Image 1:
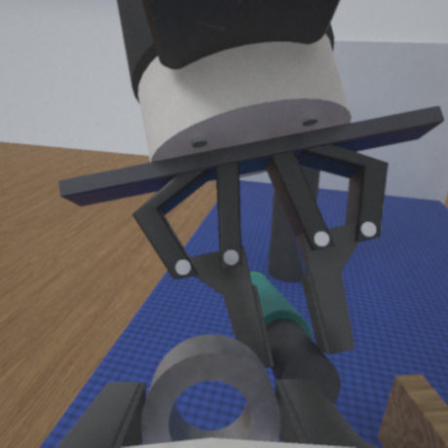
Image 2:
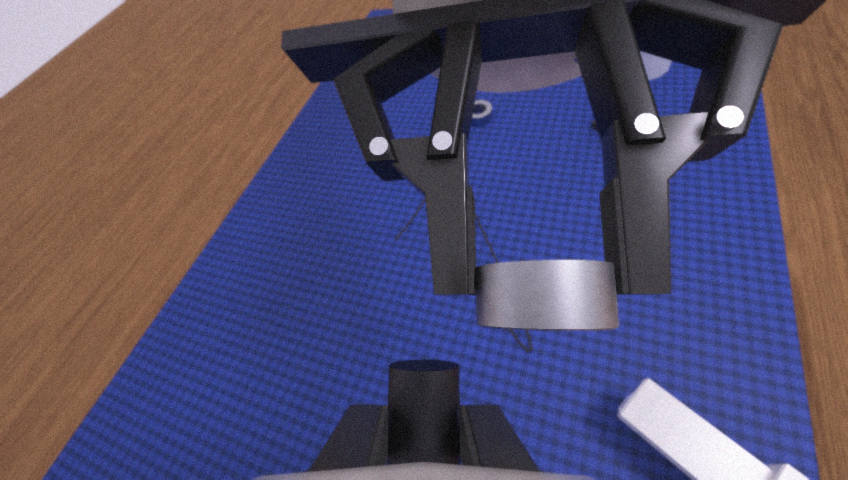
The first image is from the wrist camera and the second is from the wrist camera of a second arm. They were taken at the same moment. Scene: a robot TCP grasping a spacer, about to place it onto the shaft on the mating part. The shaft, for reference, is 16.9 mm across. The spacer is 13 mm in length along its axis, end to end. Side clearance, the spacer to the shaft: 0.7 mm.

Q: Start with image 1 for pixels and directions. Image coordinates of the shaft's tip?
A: (310, 385)
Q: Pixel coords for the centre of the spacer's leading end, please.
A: (211, 393)
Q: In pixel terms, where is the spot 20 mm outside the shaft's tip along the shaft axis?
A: (335, 426)
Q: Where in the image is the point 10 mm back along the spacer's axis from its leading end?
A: (211, 415)
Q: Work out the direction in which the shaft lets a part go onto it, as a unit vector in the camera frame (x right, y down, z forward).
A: [-0.02, 0.01, 1.00]
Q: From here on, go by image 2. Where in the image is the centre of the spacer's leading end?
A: (543, 325)
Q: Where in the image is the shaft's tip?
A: (424, 364)
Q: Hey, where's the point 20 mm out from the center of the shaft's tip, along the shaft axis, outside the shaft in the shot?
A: (424, 281)
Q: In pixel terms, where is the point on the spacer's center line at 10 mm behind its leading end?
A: (541, 280)
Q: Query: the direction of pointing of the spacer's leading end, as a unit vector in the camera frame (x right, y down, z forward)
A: [0.00, 0.99, -0.16]
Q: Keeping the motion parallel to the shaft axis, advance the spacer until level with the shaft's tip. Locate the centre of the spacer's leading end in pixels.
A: (546, 371)
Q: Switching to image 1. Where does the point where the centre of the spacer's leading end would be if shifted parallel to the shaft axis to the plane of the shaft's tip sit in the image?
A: (210, 376)
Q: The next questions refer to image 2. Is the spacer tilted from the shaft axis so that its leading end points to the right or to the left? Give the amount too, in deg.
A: 0.0 degrees
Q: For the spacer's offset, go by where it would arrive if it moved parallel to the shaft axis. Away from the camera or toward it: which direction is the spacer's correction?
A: Away from the camera.
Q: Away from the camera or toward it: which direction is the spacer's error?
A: Toward the camera.
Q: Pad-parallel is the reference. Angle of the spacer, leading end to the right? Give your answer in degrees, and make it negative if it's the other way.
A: 0.0
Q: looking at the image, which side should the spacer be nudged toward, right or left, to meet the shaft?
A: left
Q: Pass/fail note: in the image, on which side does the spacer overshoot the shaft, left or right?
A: Right
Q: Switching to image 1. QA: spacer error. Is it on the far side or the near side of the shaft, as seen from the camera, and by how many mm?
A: Near side, 11 mm
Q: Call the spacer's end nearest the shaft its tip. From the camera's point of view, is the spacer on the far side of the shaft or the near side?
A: The near side
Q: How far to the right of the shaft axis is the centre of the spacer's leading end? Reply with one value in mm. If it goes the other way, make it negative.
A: -26
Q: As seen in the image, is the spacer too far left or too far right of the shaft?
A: Too far left
